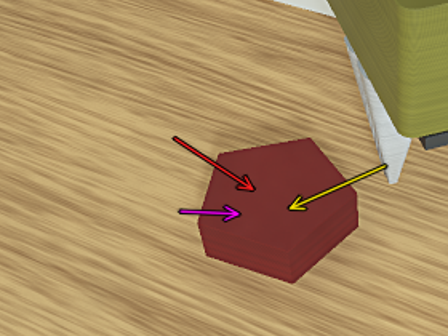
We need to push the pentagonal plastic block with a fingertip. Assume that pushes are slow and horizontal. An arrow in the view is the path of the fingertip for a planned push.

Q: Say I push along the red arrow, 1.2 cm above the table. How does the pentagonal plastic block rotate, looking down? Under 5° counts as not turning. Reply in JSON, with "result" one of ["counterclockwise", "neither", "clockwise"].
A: {"result": "neither"}

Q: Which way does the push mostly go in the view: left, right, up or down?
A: right

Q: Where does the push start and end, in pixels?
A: From (174, 138) to (252, 188)
